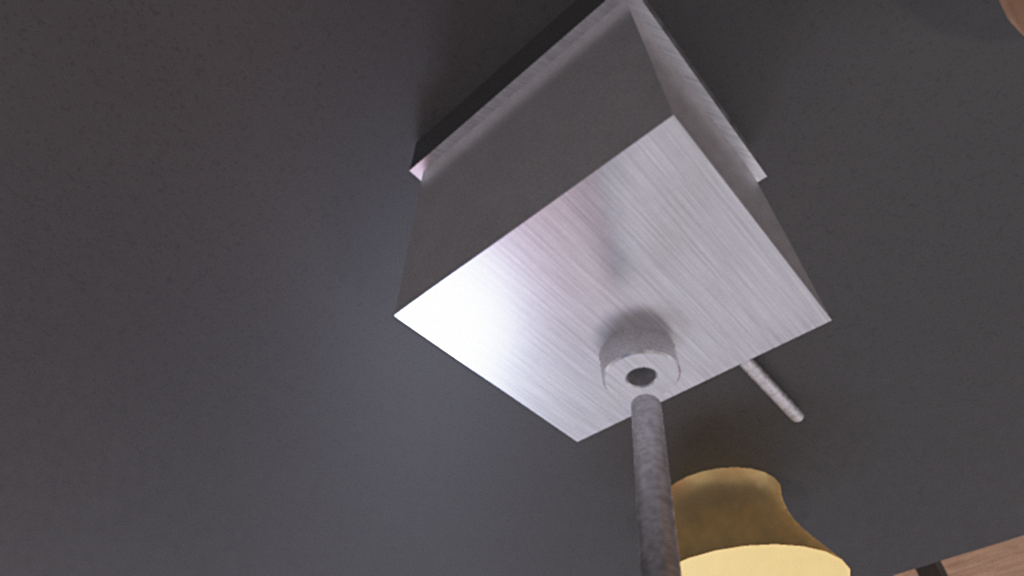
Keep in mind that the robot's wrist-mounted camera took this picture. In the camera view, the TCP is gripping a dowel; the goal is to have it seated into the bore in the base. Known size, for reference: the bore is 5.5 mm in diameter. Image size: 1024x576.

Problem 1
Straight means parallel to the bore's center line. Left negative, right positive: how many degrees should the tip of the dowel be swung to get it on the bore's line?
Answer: -4°
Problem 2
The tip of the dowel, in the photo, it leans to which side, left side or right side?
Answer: right
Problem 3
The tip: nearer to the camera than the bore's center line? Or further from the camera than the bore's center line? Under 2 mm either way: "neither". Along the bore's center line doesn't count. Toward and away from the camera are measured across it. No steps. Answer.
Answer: Nearer
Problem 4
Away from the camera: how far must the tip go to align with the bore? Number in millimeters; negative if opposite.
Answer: +6
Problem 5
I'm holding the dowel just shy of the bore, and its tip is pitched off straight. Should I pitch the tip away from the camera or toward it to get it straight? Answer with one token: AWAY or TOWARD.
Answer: TOWARD
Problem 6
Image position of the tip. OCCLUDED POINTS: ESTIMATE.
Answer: (645, 402)
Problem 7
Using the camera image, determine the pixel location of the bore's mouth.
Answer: (641, 377)
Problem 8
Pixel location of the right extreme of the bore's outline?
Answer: (656, 375)
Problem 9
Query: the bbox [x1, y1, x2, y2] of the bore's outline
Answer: [626, 368, 656, 387]
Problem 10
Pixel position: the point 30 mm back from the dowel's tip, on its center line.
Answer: (659, 560)
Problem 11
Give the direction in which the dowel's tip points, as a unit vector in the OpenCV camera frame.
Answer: [0.13, -0.50, 0.86]
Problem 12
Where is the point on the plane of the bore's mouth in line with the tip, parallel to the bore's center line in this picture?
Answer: (636, 357)
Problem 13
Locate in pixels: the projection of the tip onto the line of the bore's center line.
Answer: (650, 423)
